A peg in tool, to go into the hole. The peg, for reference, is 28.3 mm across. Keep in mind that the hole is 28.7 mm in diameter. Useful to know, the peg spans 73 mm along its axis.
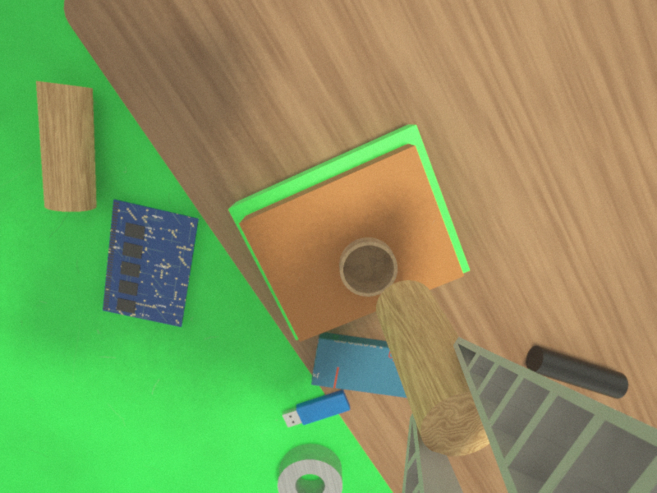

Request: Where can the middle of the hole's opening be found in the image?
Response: (368, 269)
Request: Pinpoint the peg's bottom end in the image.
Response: (404, 306)
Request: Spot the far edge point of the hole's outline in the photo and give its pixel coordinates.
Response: (376, 291)
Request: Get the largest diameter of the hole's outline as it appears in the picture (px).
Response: 51
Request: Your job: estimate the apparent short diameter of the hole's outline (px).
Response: 47
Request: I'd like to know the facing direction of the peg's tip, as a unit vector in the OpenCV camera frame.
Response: [-0.10, -0.41, 0.91]
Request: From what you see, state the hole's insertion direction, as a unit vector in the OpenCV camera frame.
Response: [0.00, -0.28, 0.96]
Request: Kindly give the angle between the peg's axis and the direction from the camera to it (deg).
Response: 36
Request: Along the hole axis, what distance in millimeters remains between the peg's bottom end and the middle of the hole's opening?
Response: 38.3 mm
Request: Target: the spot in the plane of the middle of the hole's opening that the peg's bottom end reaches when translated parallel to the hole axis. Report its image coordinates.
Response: (393, 277)
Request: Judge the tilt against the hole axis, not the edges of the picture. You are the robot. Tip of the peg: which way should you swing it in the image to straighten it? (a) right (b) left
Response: a
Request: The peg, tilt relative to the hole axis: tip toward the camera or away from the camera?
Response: Toward
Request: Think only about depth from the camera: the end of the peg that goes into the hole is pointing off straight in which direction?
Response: Toward the camera
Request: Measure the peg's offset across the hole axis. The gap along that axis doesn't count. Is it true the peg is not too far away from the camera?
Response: No
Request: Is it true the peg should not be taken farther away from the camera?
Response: Yes
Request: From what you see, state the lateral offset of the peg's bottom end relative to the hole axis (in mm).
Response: 14.8
